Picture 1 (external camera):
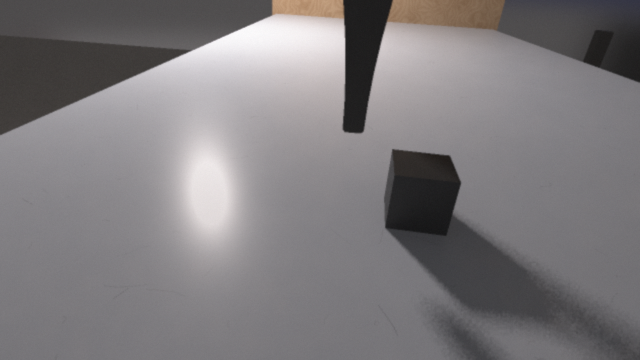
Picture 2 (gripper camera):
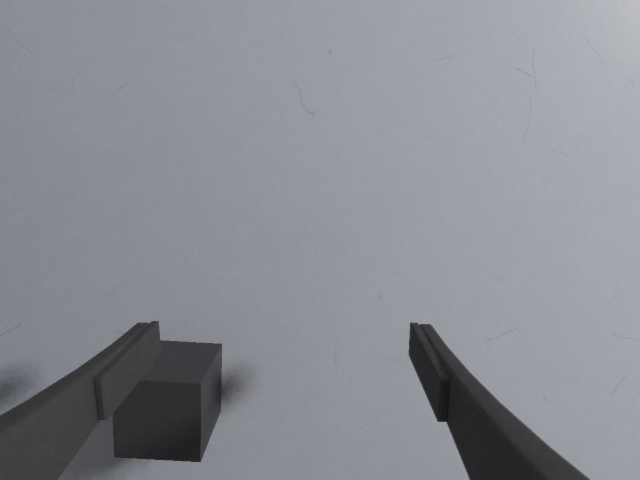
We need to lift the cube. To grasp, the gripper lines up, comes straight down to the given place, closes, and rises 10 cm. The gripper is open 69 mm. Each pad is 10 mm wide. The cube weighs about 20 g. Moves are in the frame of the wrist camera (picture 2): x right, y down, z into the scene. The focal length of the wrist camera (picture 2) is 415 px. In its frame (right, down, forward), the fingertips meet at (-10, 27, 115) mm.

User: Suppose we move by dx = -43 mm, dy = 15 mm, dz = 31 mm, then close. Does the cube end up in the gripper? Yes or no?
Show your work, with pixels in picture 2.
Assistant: Open fingertips: (71, 358) and (267, 359)
Their height above the table: 13 mm
Way in: clear.
The fingers overlap it by 16 mm from their tips.
Width at the pads: 27 mm
Once gripped, the pads press on it head-on.
Weight: about 20 g
Center of mass: (172, 396), 13 mm horizontally from the middle of where it's gripped
The pads can hold that.
Answer: Yes
